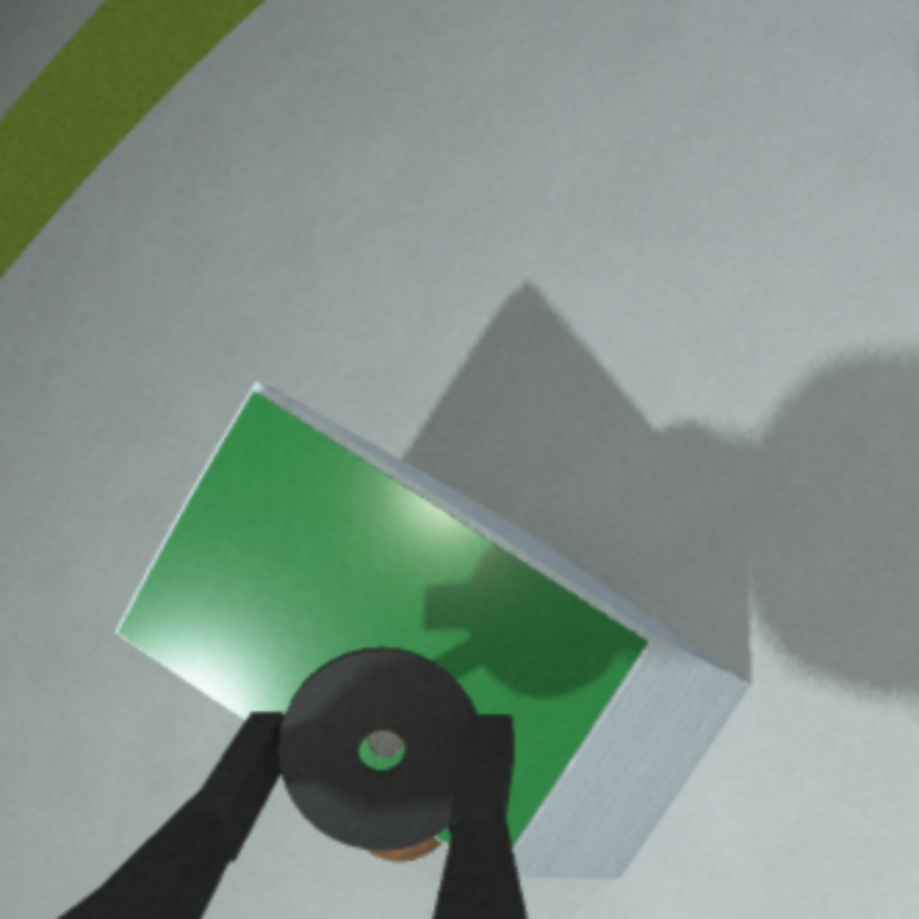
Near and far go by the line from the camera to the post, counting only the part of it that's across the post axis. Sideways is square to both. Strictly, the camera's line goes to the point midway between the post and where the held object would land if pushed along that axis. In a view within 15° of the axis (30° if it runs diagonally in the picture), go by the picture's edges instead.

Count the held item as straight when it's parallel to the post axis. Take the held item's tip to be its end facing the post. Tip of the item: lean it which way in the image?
Right
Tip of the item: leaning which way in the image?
Left
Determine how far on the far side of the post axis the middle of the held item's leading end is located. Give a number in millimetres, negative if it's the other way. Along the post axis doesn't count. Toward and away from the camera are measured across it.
-0.4
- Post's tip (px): (385, 739)
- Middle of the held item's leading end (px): (381, 747)
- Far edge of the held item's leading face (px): (335, 832)
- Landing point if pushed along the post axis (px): (386, 738)
